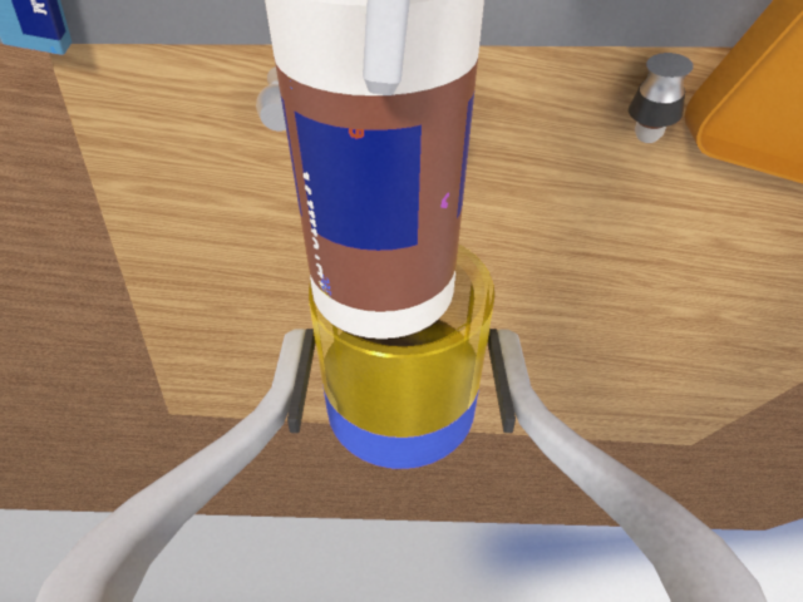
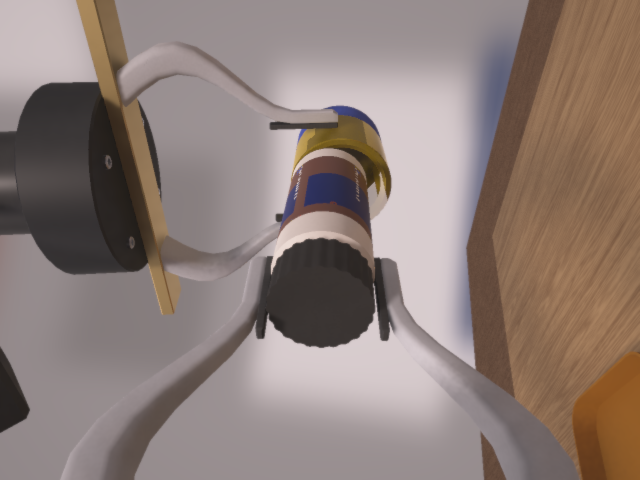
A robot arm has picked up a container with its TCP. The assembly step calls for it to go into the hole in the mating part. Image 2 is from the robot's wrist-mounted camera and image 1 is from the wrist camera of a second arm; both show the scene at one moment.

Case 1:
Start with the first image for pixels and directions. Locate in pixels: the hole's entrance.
[401, 284]
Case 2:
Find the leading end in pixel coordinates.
[383, 290]
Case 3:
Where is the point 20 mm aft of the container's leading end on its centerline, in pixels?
[381, 213]
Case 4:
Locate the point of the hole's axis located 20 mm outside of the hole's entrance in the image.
[402, 208]
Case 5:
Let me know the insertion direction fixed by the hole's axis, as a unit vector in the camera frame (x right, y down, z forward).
[0.00, 0.71, 0.70]
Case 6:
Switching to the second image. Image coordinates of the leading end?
[329, 181]
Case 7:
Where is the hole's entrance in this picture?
[340, 187]
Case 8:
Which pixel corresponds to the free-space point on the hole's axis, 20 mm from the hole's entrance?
[342, 212]
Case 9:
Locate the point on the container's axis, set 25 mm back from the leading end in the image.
[327, 213]
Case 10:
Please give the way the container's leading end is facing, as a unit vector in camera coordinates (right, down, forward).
[0.05, -0.55, 0.83]
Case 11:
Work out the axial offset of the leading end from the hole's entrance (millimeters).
3 mm
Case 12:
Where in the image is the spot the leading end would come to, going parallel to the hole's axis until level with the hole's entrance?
[329, 178]
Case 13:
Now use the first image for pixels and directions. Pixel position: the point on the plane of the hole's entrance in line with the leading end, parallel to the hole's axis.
[383, 299]
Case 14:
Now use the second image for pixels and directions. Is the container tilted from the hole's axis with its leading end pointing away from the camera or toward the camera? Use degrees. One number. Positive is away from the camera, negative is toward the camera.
0
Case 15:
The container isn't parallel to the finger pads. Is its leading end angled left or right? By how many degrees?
right, 2 deg
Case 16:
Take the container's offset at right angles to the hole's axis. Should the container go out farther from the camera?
Yes
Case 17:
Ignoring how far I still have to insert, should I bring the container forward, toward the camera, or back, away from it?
I should bring it back.
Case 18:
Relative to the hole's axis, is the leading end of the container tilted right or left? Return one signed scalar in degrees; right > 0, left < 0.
2
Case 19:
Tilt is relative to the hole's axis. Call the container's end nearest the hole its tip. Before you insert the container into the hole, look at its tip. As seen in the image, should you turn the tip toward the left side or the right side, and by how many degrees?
The left side, 2 degrees
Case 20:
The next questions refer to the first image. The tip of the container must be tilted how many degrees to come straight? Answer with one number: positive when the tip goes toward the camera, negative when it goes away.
+2°
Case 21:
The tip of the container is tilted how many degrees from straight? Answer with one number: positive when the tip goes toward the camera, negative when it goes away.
-2°
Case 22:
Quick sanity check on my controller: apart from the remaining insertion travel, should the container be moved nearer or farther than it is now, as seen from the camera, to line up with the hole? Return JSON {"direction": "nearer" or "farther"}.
{"direction": "farther"}
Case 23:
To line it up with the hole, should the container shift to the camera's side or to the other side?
the other side
